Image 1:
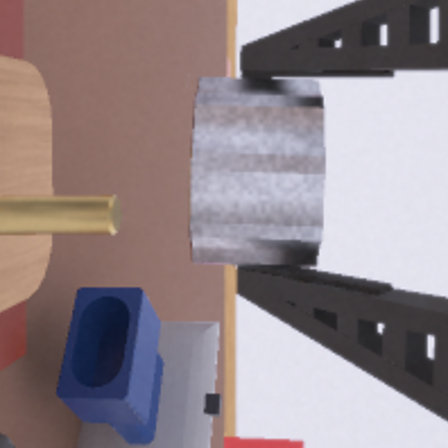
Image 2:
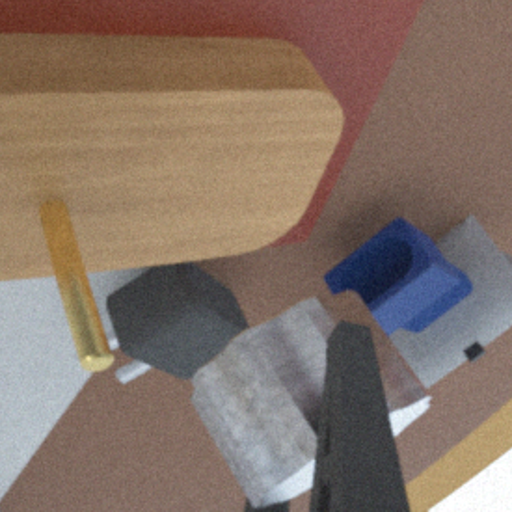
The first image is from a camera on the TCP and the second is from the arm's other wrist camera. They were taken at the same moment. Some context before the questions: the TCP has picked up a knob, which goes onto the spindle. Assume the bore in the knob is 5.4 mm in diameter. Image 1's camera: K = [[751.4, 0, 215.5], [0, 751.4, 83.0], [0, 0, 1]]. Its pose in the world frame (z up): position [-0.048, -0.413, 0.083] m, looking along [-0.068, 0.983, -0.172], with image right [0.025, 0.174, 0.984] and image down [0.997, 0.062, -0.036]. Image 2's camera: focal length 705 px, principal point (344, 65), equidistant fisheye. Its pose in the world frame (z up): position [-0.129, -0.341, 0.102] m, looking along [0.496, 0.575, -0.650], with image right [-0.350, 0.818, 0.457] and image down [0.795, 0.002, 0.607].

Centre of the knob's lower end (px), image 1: (196, 168)
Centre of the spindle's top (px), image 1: (117, 214)
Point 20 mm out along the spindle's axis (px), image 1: (270, 213)
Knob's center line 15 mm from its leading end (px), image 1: (288, 171)
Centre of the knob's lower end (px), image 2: (276, 349)
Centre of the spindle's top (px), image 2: (98, 364)
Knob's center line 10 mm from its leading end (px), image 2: (311, 403)
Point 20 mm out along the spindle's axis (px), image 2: (143, 489)
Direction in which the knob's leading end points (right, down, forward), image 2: [-0.54, -0.65, 0.54]
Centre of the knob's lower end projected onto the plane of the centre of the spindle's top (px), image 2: (261, 320)
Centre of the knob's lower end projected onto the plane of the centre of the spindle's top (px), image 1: (163, 169)

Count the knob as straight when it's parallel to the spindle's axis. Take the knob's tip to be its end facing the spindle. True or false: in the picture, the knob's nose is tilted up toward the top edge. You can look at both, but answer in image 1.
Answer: True

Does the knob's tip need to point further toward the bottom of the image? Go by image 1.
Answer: Yes

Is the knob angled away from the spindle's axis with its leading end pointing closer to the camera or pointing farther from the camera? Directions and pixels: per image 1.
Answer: Closer

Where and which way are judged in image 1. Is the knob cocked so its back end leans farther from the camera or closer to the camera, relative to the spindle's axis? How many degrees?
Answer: Farther, 7.8°

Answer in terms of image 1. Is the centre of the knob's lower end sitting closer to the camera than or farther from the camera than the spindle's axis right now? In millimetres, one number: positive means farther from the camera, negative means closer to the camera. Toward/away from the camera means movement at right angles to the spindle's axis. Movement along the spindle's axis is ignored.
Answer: 25.1

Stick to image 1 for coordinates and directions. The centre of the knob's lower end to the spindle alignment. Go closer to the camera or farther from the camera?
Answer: Closer

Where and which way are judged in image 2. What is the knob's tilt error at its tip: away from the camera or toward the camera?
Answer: The tip is off by 5.9° toward the camera.

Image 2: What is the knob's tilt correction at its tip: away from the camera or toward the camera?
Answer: The tip needs 5.9° away from the camera.

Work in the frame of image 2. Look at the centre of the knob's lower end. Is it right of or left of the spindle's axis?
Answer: Right

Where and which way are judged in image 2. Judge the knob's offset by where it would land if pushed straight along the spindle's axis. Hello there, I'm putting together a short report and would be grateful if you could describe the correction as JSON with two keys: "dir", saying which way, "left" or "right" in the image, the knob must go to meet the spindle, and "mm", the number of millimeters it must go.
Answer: {"dir": "left", "mm": 25.3}
